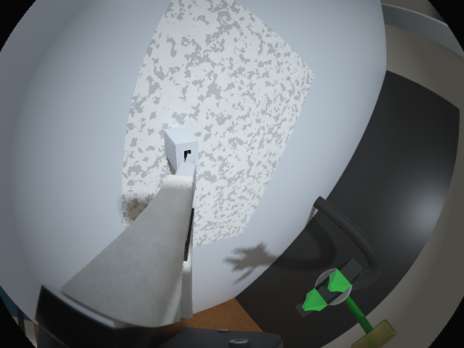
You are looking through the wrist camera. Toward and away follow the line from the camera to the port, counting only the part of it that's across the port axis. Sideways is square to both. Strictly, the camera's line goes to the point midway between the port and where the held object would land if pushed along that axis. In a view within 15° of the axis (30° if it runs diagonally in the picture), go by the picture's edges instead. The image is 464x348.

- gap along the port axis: 12.6 mm
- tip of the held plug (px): [191, 161]

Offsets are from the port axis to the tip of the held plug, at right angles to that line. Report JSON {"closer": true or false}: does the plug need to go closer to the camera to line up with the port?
{"closer": false}
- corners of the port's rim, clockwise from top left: [184, 150], [190, 149], [191, 165], [184, 166]

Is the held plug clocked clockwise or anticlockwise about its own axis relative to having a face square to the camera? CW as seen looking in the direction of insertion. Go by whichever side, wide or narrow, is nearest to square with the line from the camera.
anticlockwise

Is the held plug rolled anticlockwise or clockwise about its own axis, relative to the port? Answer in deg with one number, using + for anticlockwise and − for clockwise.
0
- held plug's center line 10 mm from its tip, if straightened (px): [198, 169]

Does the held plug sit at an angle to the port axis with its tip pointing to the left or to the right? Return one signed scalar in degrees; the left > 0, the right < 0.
-31

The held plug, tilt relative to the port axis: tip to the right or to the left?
right
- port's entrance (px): [187, 158]
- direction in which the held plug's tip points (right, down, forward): [-0.02, -0.65, 0.76]
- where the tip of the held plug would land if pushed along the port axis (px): [184, 153]
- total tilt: 33 degrees
